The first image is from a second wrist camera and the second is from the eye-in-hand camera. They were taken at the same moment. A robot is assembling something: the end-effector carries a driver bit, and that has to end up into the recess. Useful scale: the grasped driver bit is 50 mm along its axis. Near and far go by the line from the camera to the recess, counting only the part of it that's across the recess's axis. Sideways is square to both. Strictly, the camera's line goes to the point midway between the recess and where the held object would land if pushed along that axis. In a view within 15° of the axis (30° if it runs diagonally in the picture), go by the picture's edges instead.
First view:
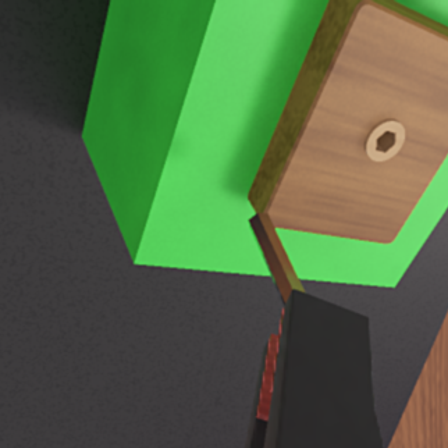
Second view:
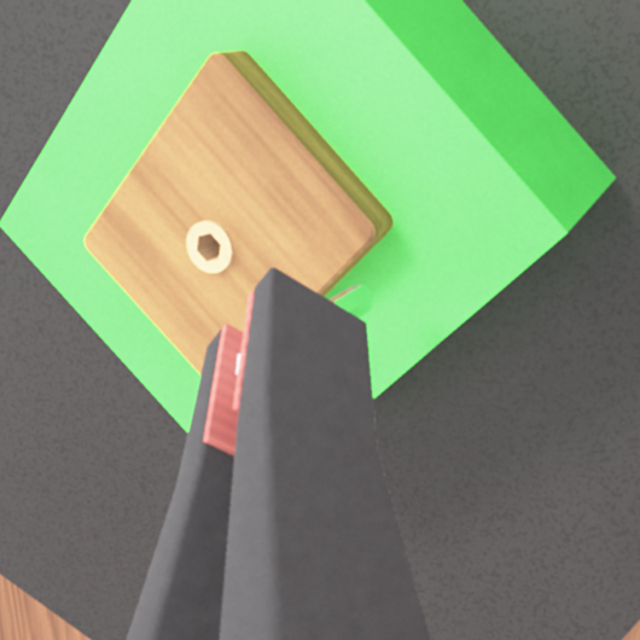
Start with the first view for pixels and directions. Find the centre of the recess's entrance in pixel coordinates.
(385, 141)

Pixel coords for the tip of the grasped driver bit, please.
(258, 220)

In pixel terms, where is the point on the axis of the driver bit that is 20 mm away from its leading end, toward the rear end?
(286, 281)

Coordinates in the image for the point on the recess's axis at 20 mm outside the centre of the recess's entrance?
(423, 188)

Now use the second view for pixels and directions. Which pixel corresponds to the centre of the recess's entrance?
(208, 247)

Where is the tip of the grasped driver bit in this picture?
(360, 298)

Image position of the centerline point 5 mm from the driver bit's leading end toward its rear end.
(352, 303)

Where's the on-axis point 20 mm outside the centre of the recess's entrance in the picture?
(155, 271)

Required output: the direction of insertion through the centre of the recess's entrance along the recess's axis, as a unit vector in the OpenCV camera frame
[0.41, -0.41, 0.81]

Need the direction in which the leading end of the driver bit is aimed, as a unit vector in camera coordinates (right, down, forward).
[0.35, -0.35, 0.87]

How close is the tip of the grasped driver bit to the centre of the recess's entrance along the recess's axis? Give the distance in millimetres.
8 mm

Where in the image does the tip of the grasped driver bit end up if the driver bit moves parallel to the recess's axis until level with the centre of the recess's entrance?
(375, 287)

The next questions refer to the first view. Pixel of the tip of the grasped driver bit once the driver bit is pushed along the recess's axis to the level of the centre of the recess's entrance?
(246, 200)

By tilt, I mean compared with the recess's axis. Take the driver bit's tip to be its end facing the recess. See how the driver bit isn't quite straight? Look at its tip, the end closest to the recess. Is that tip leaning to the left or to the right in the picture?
Right

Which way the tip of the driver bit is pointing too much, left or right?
It points too much to the right.

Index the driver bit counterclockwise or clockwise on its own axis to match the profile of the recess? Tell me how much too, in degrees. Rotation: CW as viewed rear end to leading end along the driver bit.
clockwise, 3°

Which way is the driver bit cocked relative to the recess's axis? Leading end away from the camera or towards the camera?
towards

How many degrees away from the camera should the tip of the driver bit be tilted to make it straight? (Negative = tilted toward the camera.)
4°

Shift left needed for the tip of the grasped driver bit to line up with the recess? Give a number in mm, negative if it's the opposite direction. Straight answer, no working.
-37

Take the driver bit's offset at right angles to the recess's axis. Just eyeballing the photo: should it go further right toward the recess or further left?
It should go further right.
